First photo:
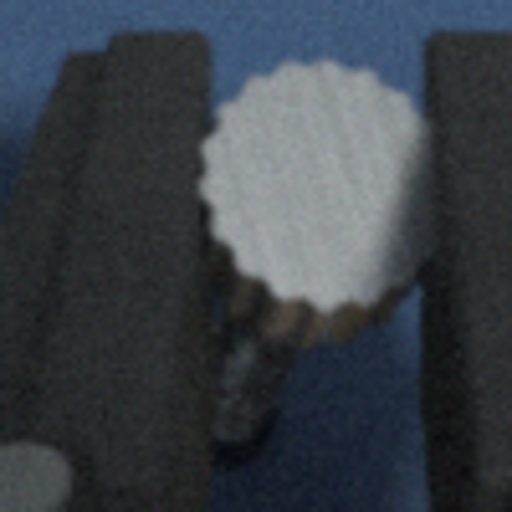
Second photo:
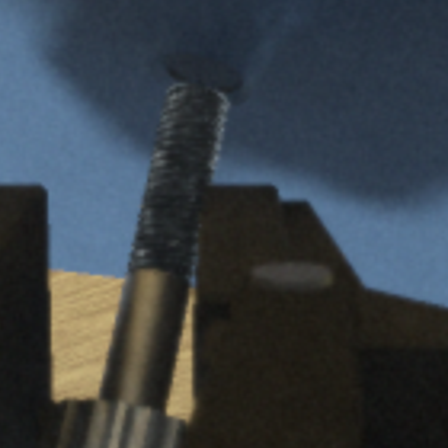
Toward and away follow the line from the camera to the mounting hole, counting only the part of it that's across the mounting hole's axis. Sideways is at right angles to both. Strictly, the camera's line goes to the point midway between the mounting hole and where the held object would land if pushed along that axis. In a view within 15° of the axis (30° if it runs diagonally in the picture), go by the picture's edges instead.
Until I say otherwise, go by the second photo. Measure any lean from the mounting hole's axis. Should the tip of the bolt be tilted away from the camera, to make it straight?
No
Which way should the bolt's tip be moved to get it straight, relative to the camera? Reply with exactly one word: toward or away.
toward
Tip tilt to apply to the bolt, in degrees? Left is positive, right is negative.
-3°
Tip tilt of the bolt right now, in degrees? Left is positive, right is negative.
+3°
